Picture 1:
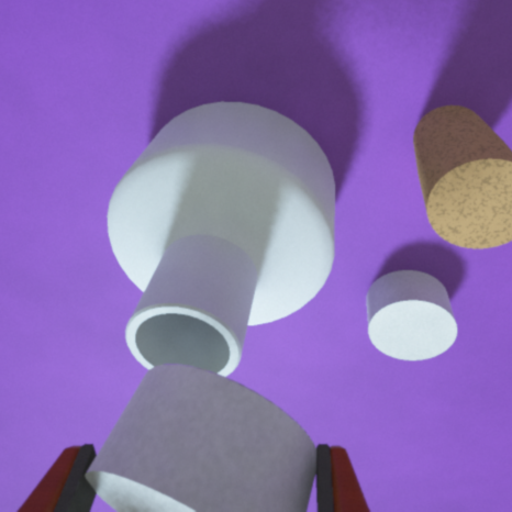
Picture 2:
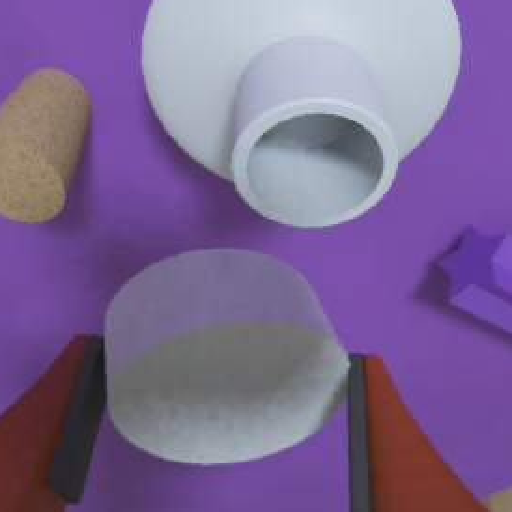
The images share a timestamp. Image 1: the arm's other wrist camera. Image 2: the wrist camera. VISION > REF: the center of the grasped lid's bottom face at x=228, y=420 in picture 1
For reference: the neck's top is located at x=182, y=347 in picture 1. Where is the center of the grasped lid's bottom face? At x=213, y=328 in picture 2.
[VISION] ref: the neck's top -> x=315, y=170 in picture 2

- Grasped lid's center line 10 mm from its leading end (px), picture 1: x=193, y=505
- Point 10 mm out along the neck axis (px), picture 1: x=164, y=398
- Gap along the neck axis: 18.8 mm
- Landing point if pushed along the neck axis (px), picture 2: x=220, y=230
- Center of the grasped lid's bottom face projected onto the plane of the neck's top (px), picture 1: x=251, y=312
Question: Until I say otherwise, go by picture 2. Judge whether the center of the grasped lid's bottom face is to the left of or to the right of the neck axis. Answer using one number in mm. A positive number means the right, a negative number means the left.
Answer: -14.1
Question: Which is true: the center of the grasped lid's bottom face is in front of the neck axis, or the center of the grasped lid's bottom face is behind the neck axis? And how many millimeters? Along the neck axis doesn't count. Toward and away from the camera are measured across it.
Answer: Behind, 12.3 mm
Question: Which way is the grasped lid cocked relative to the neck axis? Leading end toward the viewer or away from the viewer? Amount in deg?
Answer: Away, 8.6°
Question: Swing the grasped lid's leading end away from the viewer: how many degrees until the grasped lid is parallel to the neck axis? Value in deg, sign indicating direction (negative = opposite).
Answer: -8.6
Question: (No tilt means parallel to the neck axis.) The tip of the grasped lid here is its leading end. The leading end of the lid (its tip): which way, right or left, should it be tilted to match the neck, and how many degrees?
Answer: Right, 13.2°
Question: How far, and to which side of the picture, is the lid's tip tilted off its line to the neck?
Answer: 13.2° to the left
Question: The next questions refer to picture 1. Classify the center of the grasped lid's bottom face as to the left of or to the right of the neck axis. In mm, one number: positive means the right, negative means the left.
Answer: 10.9
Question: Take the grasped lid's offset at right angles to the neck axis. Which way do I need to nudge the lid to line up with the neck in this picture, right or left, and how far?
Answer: Left, 10.9 mm
